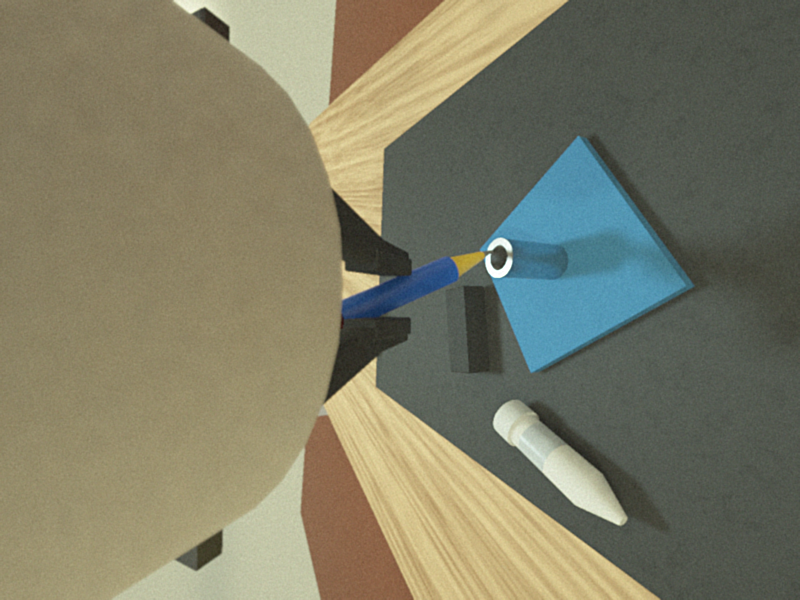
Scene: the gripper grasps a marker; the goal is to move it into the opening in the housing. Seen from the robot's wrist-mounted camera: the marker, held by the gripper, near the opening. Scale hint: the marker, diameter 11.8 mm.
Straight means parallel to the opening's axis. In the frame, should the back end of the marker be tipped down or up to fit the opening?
up
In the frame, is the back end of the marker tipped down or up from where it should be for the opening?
down
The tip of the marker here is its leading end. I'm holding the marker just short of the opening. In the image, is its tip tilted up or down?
Up
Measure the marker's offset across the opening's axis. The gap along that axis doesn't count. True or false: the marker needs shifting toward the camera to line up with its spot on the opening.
True
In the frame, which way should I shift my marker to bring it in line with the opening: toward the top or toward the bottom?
bottom
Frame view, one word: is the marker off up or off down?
up
